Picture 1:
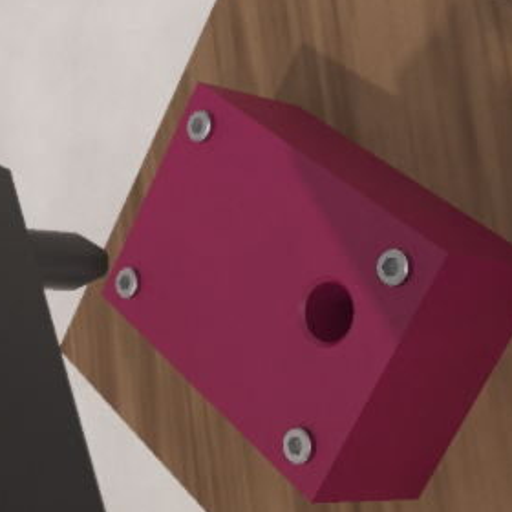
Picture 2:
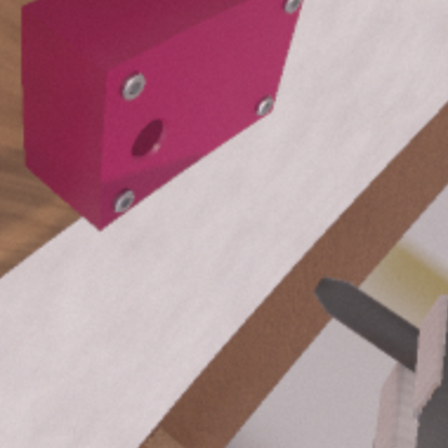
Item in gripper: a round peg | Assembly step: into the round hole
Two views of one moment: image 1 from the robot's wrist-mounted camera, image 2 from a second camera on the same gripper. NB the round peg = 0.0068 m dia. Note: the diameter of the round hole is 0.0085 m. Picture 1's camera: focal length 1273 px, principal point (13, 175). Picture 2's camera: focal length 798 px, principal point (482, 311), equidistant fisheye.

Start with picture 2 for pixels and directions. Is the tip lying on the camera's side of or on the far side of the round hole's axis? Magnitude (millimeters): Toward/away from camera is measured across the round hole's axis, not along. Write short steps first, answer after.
Picture 2: tip at (320, 285), round hole at (149, 140)
Picture 1: tip at (99, 263), round hole at (325, 311)
Let g be the gap along the axis, d the offset away from picture 2's camera, and s the offset downward in picture 2
s ≈ 2.1 mm
In picture 2 it looks 39.0 mm out along the axis: 0.88 g + 0.48 d = 39.0
In picture 1 it looks -3.0 mm across the axis (down is positive): -0.99 d - 0.16 s = -3.0
Solving: g = 42.9 mm, d = 2.7 mm
Answer: 2.7 mm to the far side
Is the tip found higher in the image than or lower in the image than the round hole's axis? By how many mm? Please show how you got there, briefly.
Tip at (320, 285), round hole at (149, 140)
Gap along the axis ≈ 43.1 mm
Pushed straight in, it lands at (148, 153)
Its miss has a component of 10.9 px down in the image
Scale that way ≈ 5.31 px/mm
Offset = 10.9 / 5.31 = 2.1 mm
Answer: 2.1 mm lower
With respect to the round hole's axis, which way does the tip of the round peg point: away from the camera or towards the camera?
away
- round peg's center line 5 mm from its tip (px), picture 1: (65, 261)
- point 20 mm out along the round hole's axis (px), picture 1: (224, 301)
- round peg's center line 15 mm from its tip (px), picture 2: (389, 332)
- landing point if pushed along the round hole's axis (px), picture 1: (336, 290)
